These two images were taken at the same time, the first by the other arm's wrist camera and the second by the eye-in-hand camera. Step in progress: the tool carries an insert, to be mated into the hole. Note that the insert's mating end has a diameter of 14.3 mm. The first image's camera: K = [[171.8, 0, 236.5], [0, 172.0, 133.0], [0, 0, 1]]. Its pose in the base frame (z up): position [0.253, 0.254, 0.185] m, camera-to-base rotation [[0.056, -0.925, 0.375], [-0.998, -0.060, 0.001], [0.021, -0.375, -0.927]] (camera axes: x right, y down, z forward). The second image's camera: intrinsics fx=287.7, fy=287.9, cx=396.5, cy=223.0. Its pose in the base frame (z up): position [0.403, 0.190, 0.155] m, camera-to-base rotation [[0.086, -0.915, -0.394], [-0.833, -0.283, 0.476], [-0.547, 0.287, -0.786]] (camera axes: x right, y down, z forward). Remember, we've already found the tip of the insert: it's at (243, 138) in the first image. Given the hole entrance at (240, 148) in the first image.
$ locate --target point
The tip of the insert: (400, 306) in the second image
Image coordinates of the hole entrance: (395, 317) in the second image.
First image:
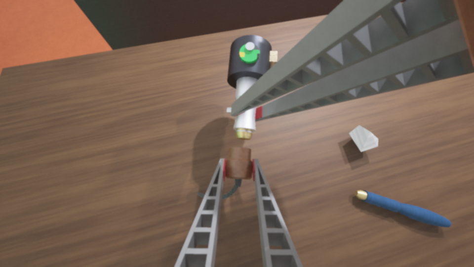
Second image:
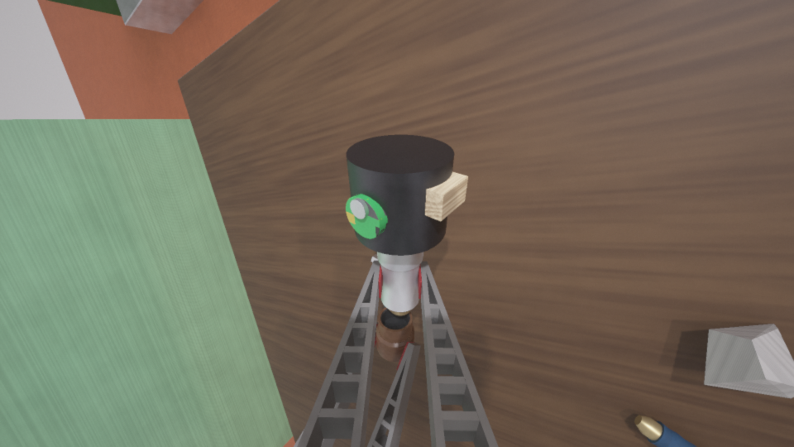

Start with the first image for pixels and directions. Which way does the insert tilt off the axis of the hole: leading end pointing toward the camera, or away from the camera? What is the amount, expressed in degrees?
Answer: away, 3.6 degrees
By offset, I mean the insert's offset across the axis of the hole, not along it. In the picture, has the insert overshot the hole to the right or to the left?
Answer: It has overshot to the right.
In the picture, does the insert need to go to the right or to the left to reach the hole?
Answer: It needs to go to the left.
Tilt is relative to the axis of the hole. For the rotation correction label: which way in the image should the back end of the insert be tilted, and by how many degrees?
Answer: Left, 1.8°
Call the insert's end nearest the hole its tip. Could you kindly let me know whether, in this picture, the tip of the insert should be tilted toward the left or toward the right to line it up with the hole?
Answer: The tip should be tilted toward the right.
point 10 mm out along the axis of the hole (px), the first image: (240, 137)
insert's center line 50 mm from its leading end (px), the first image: (248, 84)
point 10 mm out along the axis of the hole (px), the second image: (395, 304)
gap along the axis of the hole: 9 mm
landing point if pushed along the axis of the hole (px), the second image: (400, 318)
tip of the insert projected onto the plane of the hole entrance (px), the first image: (243, 149)
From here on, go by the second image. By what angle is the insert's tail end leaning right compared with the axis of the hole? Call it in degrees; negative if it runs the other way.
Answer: -0.6
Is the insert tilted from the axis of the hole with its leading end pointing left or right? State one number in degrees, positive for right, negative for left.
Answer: 0.6
